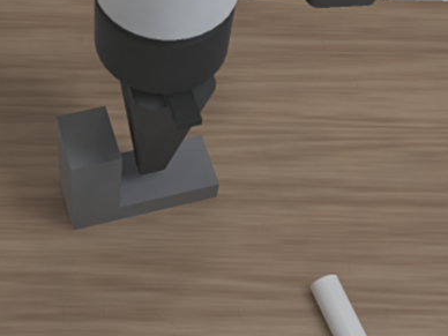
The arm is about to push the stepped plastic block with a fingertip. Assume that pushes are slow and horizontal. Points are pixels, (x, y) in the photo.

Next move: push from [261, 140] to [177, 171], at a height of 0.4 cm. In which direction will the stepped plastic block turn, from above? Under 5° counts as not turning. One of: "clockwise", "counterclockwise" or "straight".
straight
